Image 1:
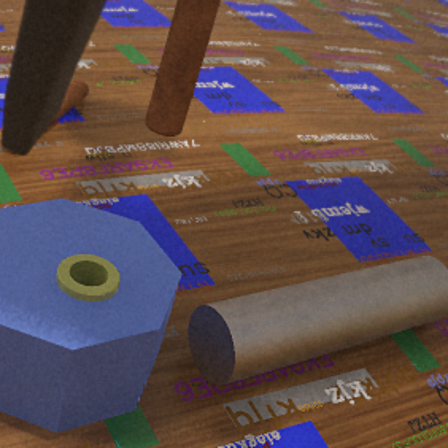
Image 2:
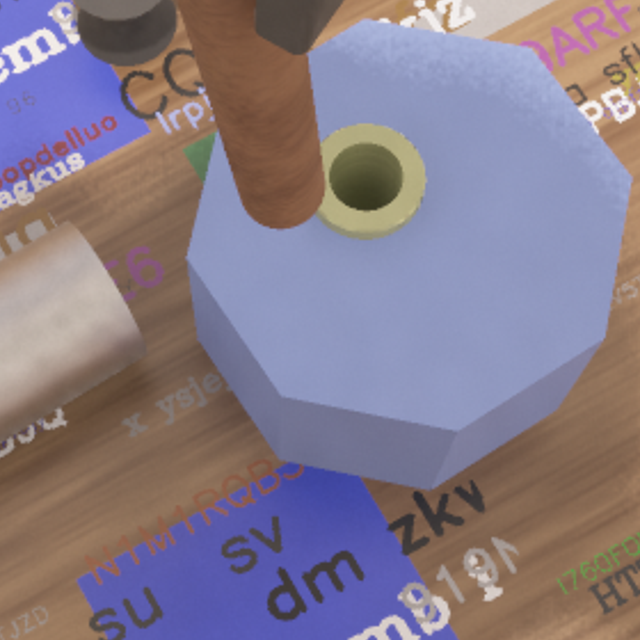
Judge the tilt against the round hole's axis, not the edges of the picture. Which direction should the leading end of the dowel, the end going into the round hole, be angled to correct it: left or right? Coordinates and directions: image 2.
left

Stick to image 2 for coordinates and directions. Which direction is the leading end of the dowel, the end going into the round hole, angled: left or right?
right

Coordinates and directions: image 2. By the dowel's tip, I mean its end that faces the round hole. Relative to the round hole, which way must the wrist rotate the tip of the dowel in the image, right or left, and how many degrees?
Left, 4 degrees

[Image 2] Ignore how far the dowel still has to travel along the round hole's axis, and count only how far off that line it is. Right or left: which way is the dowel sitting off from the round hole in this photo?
left

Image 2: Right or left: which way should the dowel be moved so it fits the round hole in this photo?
right

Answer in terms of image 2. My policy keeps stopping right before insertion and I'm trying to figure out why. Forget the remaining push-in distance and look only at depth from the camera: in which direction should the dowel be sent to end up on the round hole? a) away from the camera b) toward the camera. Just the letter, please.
a

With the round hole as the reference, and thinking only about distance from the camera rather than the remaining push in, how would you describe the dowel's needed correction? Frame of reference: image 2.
Further from the camera

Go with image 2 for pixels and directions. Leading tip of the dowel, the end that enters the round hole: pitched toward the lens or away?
Away

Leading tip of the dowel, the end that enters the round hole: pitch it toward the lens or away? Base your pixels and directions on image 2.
Toward the lens
